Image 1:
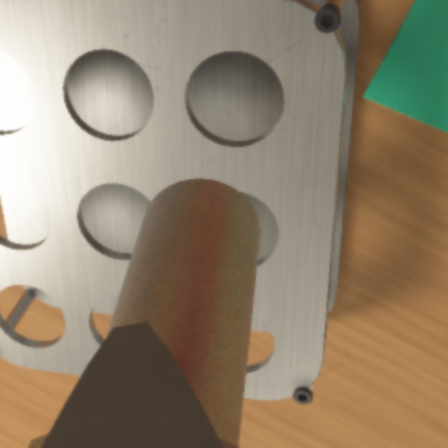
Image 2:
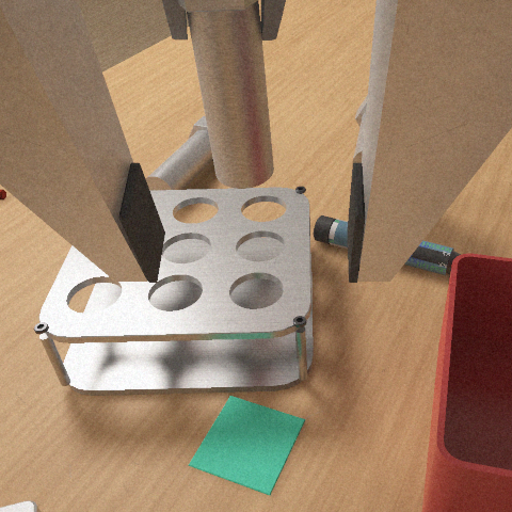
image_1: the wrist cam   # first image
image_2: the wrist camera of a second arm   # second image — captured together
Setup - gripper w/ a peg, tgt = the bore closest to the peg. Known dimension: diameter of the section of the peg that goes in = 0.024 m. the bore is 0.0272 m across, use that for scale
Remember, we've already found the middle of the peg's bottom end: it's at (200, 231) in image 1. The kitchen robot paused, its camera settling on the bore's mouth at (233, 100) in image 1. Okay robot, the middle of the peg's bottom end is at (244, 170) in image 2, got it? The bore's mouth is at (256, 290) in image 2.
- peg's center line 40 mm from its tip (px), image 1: (175, 351)
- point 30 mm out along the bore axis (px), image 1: (210, 147)
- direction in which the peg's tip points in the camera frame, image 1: [0.21, -0.60, 0.78]
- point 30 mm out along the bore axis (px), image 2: (251, 243)
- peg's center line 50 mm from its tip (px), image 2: (229, 56)
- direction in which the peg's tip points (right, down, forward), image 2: [0.02, 0.69, 0.72]
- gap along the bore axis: 74.1 mm
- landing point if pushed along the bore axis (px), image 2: (259, 300)
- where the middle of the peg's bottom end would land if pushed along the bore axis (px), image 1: (261, 94)
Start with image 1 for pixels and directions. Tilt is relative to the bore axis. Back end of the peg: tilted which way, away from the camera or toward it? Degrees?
Toward the camera, 2.4°
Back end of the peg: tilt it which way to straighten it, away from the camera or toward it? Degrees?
Away from the camera, 2.4°
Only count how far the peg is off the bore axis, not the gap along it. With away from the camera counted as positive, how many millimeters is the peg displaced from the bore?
-4.7 mm
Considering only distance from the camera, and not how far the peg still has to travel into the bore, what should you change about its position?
Move it farther from the camera
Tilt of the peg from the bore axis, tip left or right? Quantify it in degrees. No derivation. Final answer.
left, 6.1 degrees
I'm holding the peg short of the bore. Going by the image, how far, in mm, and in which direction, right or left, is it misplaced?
6.1 mm, right
